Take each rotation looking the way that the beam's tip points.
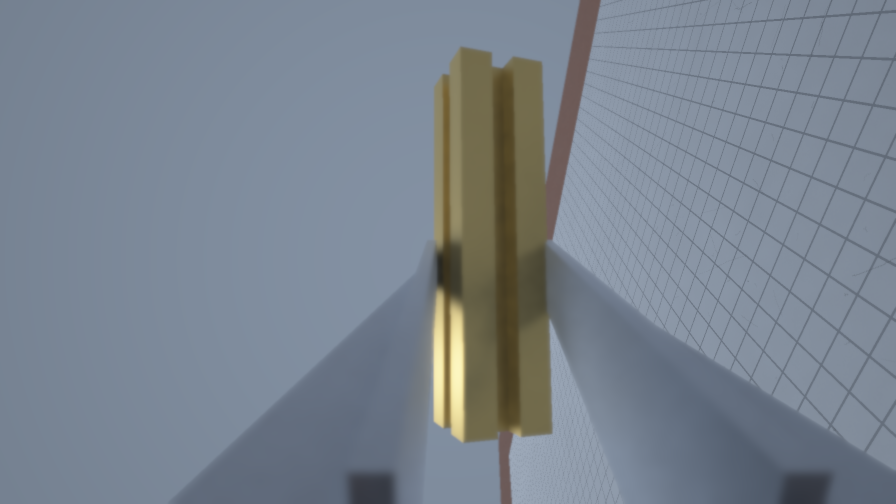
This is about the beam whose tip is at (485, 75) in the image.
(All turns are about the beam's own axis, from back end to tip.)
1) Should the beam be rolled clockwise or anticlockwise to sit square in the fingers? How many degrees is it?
19 deg anticlockwise
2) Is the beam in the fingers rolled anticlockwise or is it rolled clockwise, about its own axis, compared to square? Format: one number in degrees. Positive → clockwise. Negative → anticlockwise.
19
